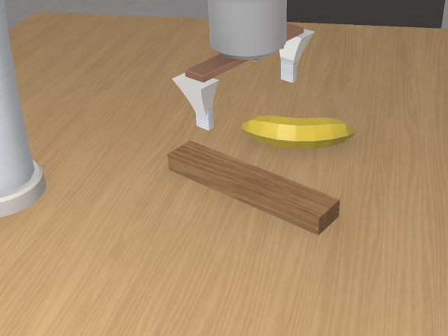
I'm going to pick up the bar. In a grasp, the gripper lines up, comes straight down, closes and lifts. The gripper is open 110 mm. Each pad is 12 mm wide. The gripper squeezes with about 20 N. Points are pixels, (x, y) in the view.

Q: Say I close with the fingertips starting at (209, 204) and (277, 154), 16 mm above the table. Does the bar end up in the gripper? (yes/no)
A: yes
